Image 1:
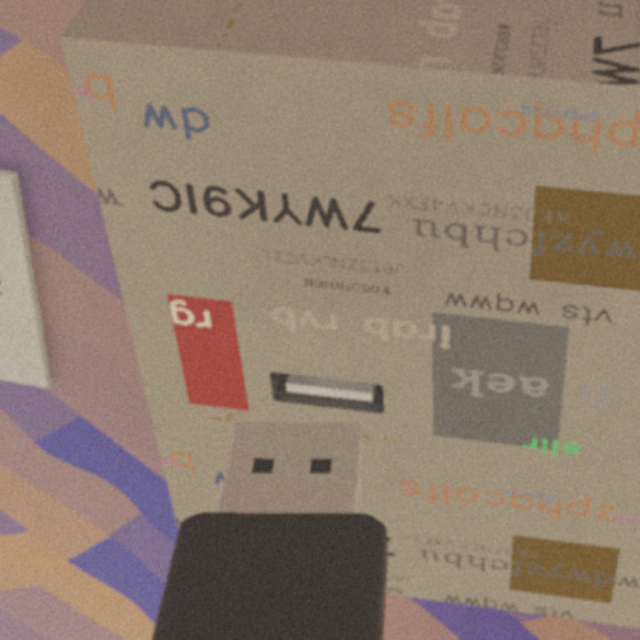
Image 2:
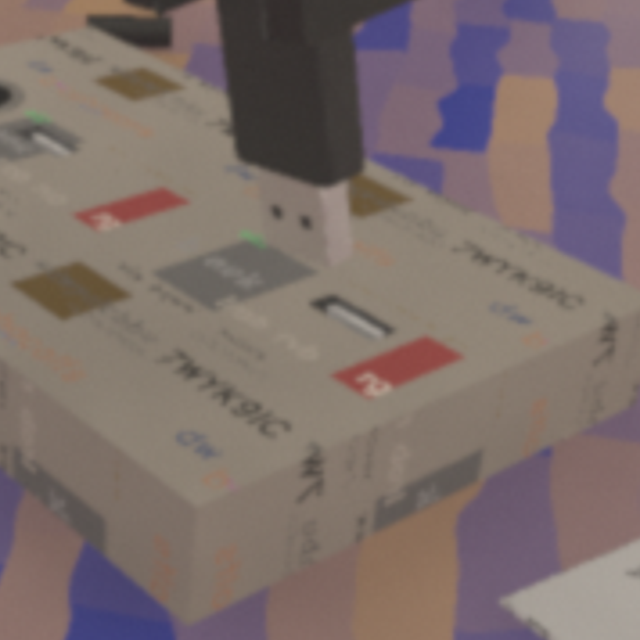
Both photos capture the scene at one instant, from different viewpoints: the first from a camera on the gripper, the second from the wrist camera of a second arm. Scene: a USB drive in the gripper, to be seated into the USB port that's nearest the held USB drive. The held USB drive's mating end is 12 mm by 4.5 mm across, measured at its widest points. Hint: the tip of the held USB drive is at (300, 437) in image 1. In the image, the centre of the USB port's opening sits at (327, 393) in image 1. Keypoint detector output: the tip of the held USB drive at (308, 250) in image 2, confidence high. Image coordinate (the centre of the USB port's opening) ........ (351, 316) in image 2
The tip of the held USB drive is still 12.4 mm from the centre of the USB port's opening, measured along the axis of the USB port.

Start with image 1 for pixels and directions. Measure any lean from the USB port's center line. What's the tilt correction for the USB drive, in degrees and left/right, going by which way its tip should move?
5° right
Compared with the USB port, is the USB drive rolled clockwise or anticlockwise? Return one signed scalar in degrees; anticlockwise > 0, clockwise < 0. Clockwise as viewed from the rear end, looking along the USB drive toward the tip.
1
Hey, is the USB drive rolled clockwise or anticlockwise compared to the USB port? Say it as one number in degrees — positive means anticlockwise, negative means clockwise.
1
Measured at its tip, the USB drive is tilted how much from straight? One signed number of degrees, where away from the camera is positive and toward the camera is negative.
+9°
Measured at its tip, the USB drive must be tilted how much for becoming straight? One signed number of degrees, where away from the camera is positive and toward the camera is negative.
-9°
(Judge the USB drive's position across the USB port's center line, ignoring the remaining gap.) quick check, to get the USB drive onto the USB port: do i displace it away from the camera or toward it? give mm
away from the camera, 9 mm
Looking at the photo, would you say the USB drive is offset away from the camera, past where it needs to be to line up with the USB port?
No
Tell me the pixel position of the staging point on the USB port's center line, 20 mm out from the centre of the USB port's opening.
(282, 559)
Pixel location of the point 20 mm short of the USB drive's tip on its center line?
(273, 619)
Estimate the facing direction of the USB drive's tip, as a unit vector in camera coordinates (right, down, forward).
[0.01, -0.50, 0.86]
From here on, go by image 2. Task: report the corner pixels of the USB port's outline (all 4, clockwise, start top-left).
(306, 303), (332, 293), (398, 330), (371, 341)
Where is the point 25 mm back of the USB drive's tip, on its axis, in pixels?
(288, 67)
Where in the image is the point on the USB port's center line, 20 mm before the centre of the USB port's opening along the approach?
(368, 182)
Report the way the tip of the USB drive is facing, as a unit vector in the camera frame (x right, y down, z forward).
[0.15, 0.86, 0.49]
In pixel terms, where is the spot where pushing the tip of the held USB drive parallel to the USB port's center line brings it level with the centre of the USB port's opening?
(299, 333)
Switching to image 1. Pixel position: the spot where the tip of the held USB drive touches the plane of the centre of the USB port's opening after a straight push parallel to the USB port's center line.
(328, 338)
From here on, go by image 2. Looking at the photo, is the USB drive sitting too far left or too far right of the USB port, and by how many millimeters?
Too far left, 7 mm
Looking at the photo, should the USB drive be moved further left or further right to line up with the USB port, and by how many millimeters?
Further right, 7 mm
